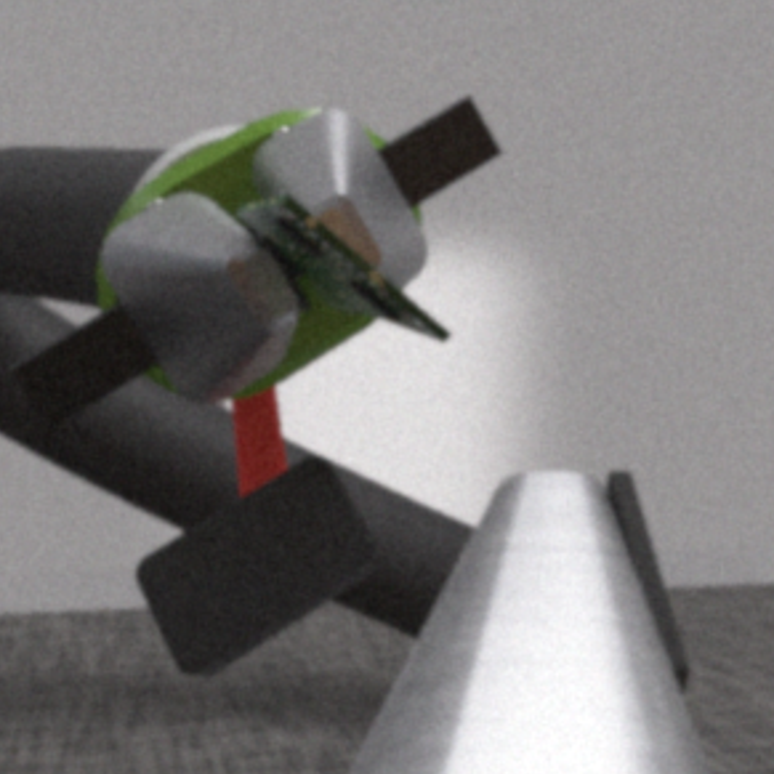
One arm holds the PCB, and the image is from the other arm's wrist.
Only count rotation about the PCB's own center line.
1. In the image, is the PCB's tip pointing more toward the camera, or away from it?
Toward
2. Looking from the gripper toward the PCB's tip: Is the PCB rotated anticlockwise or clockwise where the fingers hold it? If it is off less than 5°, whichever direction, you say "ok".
Clockwise
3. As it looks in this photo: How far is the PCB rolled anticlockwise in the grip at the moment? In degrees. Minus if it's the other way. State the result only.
19
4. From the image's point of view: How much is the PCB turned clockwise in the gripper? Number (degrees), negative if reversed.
-19
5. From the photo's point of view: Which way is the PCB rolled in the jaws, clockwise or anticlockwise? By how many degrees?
19° anticlockwise
